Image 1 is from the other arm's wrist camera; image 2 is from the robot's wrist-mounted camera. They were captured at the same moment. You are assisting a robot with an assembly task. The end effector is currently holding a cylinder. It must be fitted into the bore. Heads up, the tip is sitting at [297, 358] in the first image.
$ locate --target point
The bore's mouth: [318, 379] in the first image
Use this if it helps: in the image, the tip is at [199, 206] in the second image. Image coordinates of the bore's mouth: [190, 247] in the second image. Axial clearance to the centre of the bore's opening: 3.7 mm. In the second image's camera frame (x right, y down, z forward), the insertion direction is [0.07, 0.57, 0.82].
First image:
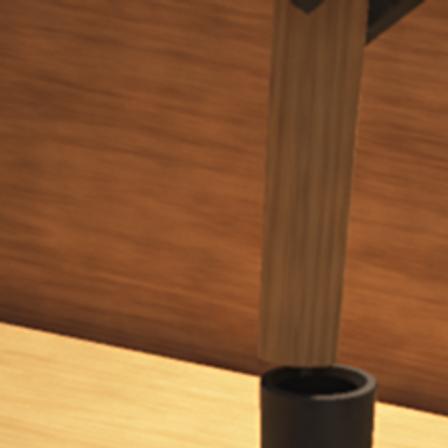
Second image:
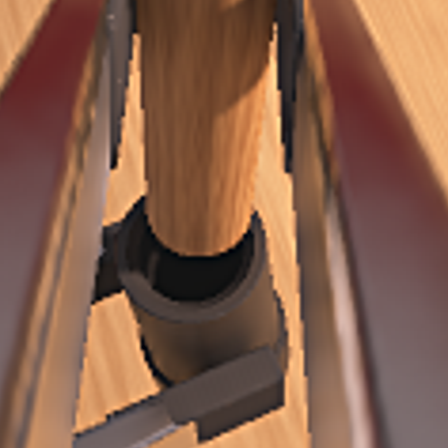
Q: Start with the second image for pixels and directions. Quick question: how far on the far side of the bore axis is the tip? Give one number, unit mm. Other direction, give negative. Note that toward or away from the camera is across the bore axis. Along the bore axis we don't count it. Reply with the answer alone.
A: 6

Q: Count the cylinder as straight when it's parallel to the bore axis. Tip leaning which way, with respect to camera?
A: Away from the camera.

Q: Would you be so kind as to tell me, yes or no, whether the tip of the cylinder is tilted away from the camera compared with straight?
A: Yes

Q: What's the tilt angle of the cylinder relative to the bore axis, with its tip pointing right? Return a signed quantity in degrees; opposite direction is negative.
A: -6

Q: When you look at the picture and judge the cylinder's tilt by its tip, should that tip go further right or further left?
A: The tip should go further right.

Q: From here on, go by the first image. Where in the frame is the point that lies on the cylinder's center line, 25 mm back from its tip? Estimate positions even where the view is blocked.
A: [304, 247]

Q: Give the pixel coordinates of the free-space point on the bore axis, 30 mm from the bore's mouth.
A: [321, 245]

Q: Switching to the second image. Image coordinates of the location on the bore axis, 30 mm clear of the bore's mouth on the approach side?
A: [171, 179]

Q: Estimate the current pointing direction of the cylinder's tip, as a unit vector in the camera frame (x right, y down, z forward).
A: [-0.04, 0.57, 0.82]

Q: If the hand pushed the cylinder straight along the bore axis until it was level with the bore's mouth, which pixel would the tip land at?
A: [201, 214]

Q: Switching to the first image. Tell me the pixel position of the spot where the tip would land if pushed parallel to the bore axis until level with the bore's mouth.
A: [297, 373]
